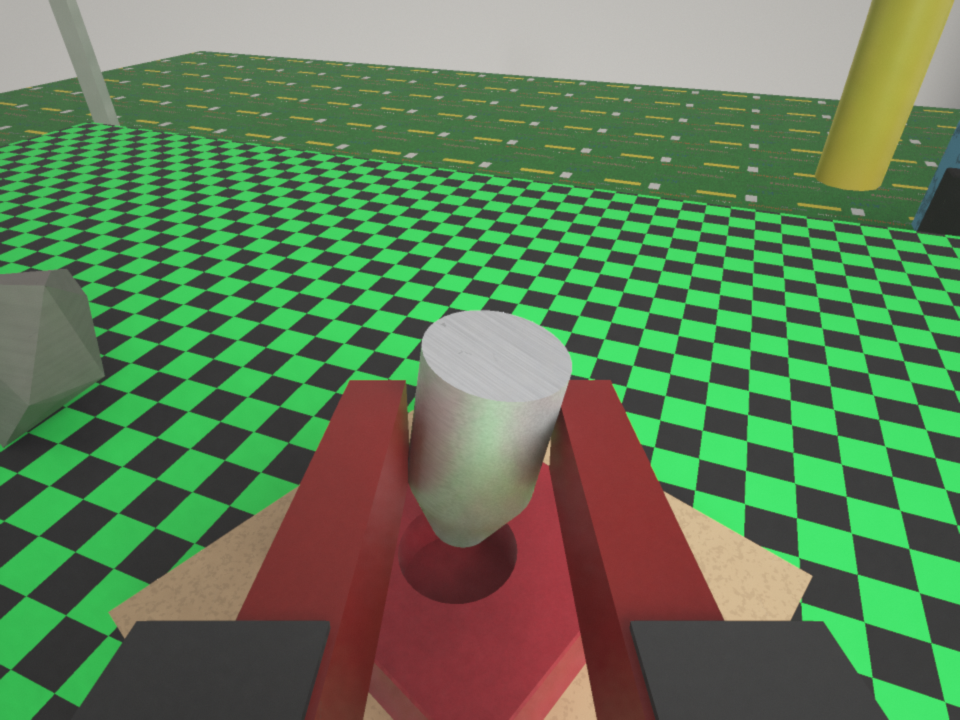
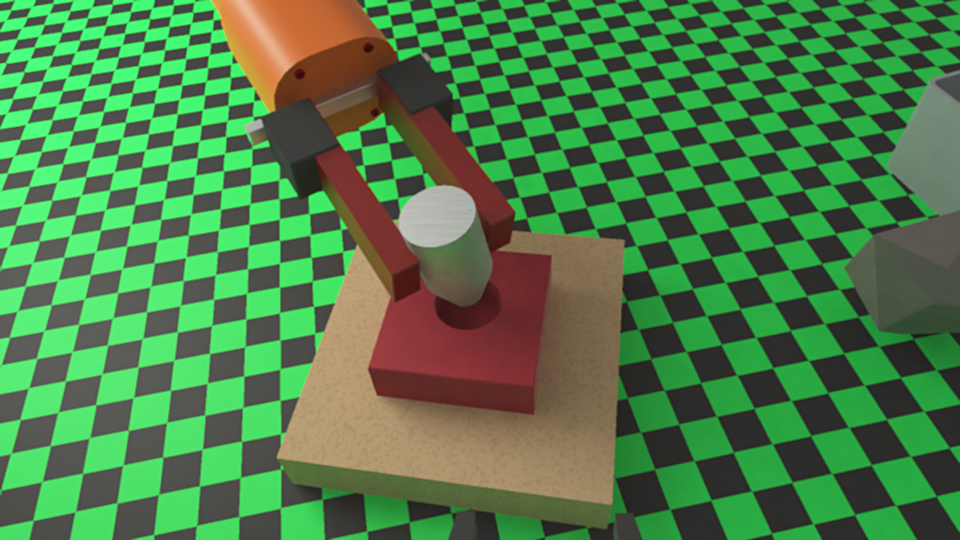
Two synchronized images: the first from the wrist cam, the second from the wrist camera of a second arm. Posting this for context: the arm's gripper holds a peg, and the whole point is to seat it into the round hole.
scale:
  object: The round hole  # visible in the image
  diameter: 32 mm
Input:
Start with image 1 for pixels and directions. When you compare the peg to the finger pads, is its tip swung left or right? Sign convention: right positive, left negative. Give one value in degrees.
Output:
-9
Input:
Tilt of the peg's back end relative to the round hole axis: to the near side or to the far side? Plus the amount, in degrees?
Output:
near side, 1°
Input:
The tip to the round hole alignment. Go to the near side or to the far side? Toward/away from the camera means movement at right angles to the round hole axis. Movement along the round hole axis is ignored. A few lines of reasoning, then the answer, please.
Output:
Image 1: tip at [460, 522], round hole at [457, 548]
Image 2: tip at [466, 292], round hole at [468, 302]
Let g be the gap along the axis, d the offset away from image 1's camera, and s the offset to the right in image 1
s ≈ 0.9 mm
In image 1 it looks 6.6 mm out along the axis: 0.58 g + 0.81 d = 6.6
In image 2 it looks 4.7 mm out along the axis: 0.61 g - 0.69 d - 0.39 s = 4.7
Solving: g = 9.7 mm, d = 1.2 mm
=> near side
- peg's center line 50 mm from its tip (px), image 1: [493, 372]
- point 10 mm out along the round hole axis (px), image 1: [457, 525]
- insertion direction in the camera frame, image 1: [0.00, 0.81, 0.59]
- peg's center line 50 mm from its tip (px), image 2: [440, 224]
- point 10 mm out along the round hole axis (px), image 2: [466, 288]
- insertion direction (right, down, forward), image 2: [0.06, 0.64, 0.76]
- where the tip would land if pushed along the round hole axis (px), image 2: [467, 304]
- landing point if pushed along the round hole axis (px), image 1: [461, 544]
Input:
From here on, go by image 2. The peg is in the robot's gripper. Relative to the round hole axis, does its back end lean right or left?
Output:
left
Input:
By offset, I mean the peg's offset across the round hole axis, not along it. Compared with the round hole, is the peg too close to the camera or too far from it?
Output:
Too close
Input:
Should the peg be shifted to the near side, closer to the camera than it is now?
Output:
No
